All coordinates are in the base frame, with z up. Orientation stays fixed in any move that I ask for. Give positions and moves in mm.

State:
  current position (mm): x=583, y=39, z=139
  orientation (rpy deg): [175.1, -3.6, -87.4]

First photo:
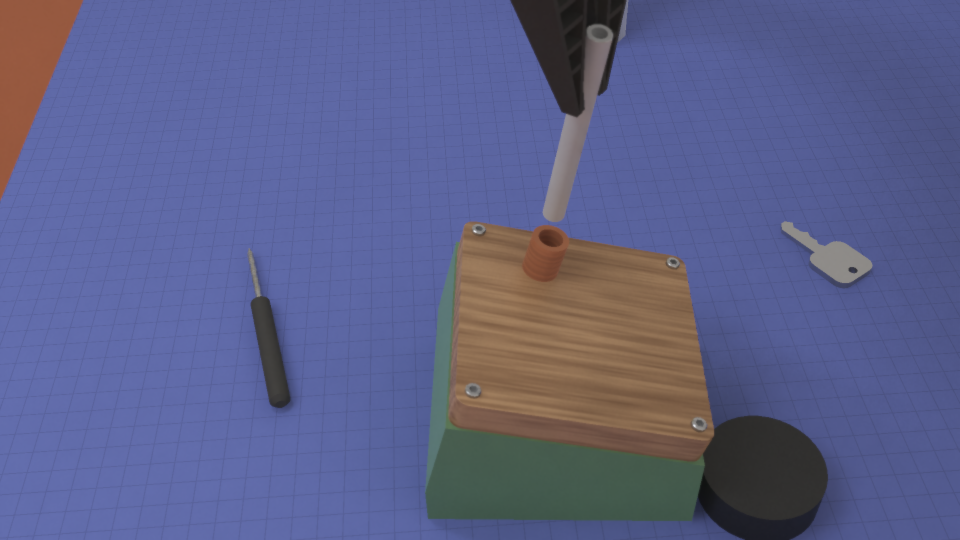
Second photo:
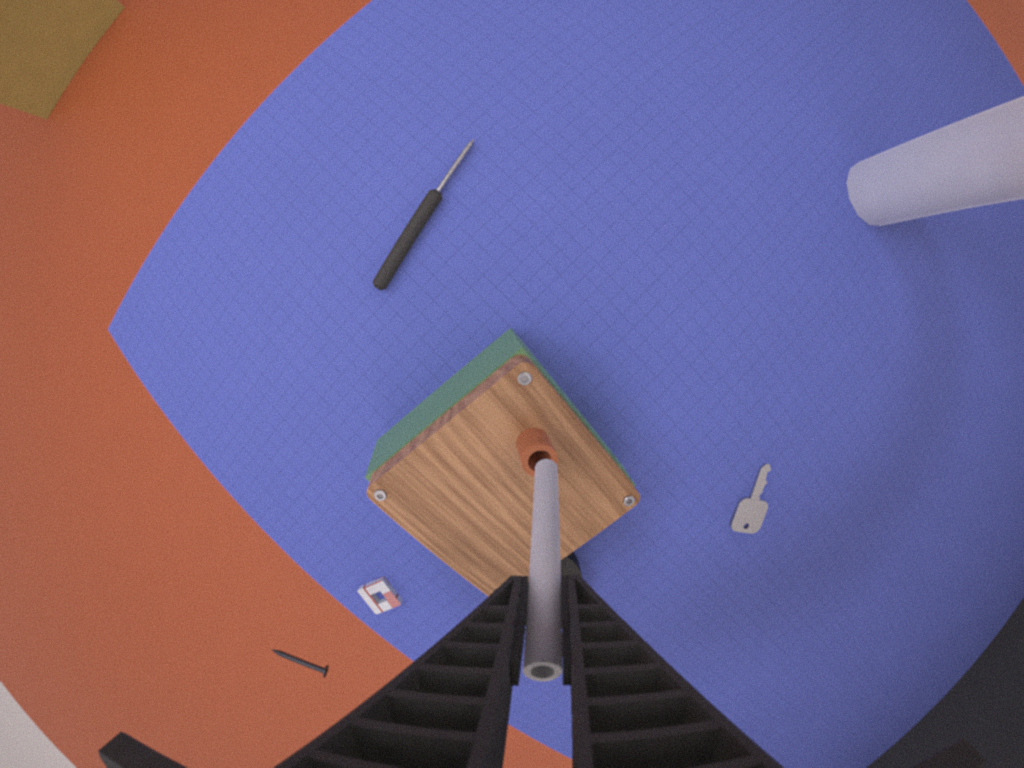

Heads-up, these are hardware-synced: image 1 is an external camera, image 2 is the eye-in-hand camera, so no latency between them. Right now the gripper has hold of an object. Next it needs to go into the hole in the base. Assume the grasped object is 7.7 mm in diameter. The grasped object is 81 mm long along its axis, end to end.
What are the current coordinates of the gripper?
x=583, y=39, z=139
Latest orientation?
[175.1, -3.6, -87.4]
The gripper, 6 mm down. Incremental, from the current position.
x=0, y=0, z=-6
